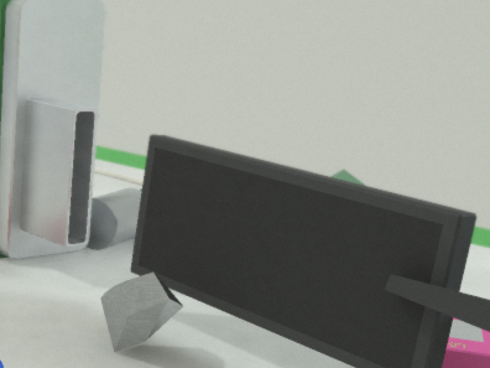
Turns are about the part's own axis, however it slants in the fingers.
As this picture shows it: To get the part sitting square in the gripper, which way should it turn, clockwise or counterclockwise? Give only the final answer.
Clockwise
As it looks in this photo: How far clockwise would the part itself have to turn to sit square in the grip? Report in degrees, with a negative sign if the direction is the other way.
15
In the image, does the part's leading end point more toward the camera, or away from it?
Away
